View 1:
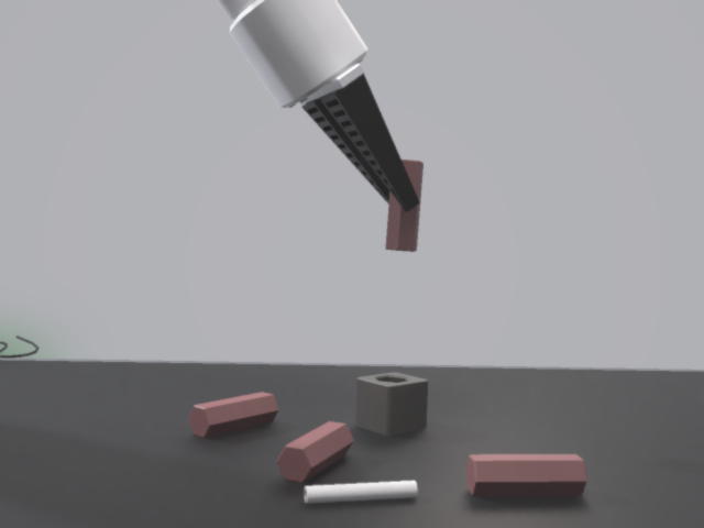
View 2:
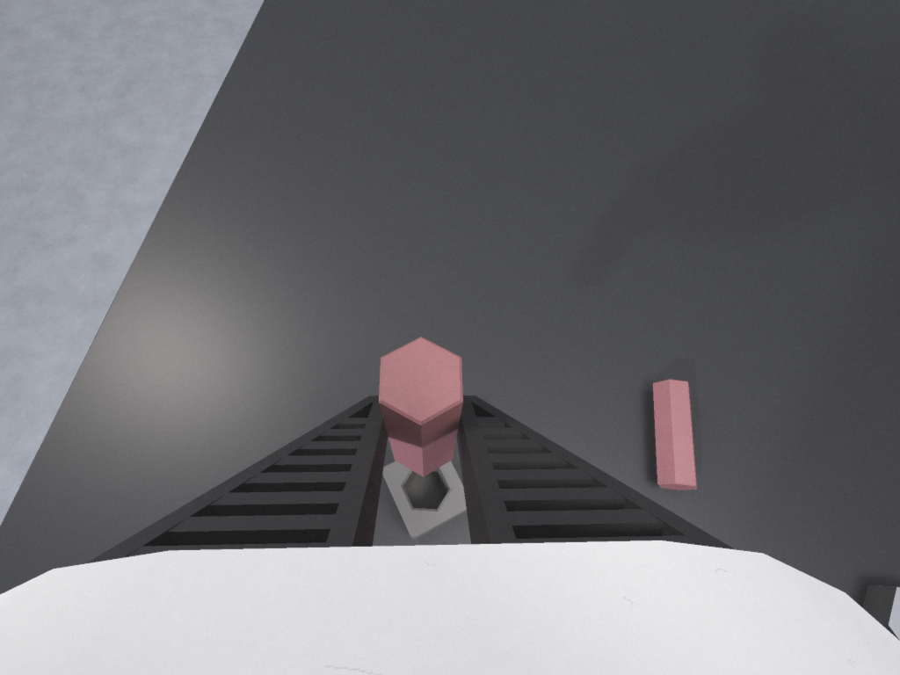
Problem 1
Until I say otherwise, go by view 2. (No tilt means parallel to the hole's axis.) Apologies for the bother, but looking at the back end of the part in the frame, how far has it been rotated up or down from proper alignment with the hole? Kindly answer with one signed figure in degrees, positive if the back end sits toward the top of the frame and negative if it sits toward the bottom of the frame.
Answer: +3°
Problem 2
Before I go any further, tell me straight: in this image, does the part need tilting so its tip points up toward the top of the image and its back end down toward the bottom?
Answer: Yes
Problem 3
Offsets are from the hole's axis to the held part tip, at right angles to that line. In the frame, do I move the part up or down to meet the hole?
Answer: down
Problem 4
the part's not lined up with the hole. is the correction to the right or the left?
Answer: to the right
